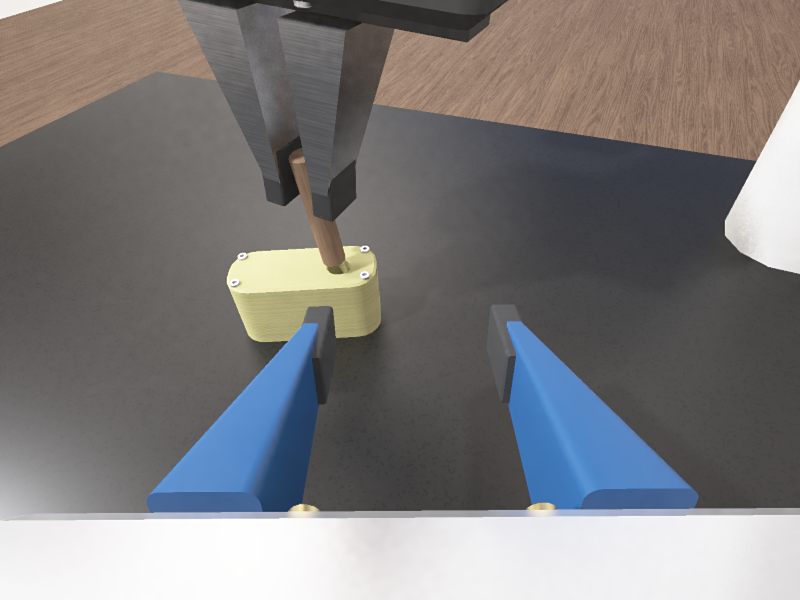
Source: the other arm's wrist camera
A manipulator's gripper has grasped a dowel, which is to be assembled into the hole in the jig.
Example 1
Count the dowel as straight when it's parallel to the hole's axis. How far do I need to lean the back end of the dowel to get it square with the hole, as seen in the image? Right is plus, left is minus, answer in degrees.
5.4°
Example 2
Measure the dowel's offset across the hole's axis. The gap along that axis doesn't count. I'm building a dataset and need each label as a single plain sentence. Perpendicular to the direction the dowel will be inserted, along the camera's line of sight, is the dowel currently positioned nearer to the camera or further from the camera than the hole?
It is positioned nearer to the camera.
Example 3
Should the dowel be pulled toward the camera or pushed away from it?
pushed
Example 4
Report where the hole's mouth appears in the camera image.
(338, 266)
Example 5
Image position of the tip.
(334, 260)
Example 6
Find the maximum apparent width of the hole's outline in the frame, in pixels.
23 px
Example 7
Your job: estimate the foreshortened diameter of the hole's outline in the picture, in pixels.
15 px
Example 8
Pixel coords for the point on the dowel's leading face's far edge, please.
(333, 254)
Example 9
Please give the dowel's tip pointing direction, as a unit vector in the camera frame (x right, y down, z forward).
[0.13, 0.69, 0.71]
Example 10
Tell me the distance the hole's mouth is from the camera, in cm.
23.1 cm
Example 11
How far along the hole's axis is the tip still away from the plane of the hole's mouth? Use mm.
6.2 mm
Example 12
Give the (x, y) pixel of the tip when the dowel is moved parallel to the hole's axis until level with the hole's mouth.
(336, 270)
